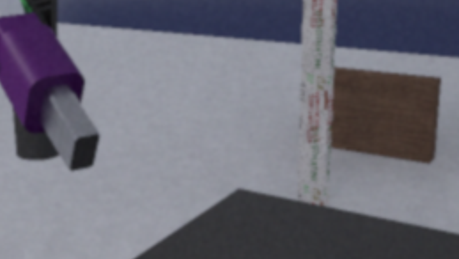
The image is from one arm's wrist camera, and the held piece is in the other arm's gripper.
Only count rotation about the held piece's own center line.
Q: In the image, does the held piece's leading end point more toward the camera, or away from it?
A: toward
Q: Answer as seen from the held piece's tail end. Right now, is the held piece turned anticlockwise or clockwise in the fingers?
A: anticlockwise
